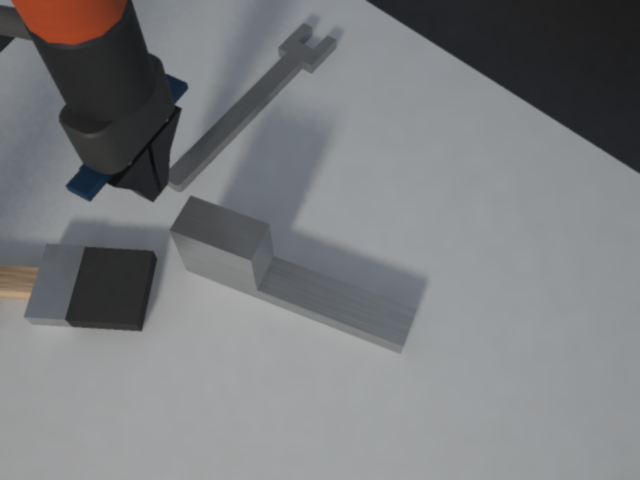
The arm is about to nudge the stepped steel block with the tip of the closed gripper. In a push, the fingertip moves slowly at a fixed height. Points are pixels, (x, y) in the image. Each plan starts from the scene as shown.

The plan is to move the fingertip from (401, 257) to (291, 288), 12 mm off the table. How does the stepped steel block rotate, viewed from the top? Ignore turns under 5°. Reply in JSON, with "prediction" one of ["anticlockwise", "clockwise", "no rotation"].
{"prediction": "clockwise"}

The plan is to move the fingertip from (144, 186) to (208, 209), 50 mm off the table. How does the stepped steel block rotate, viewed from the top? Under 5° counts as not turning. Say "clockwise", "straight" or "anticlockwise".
straight

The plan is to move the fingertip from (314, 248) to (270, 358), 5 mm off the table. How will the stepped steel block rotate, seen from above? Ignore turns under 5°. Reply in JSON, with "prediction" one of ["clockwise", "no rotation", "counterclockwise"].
{"prediction": "clockwise"}
